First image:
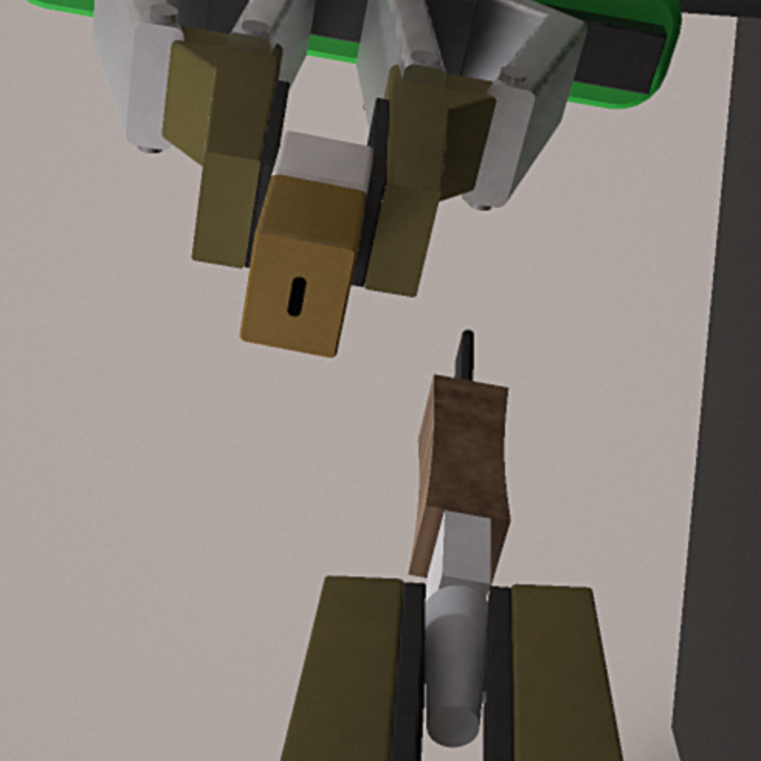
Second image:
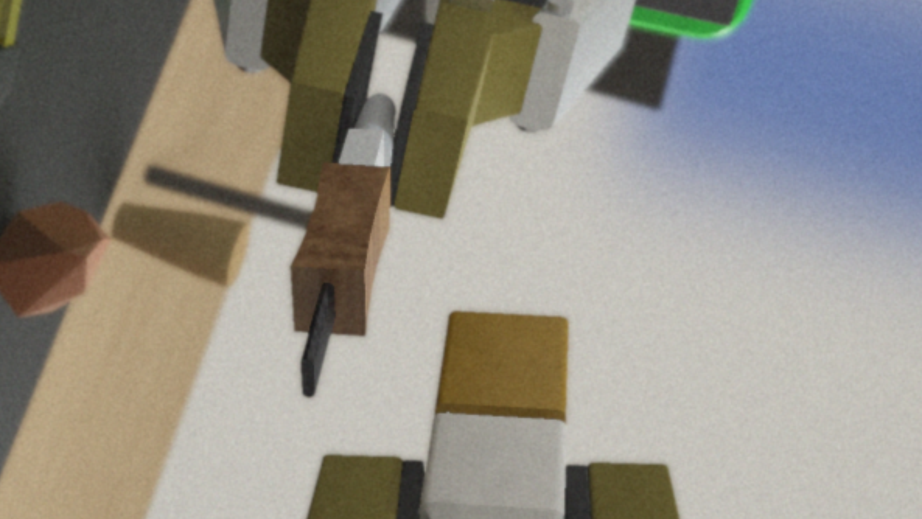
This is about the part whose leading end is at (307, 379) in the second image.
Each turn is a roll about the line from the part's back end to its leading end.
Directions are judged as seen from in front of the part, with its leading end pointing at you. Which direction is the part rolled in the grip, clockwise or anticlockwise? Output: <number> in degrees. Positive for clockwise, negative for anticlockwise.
-10
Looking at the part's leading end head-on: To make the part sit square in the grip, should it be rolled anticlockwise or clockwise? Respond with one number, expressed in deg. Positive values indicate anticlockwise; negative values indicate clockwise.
-10
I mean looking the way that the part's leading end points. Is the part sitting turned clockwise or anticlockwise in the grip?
clockwise
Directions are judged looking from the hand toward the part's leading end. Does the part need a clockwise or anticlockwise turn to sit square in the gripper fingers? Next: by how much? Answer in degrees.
anticlockwise, 10°
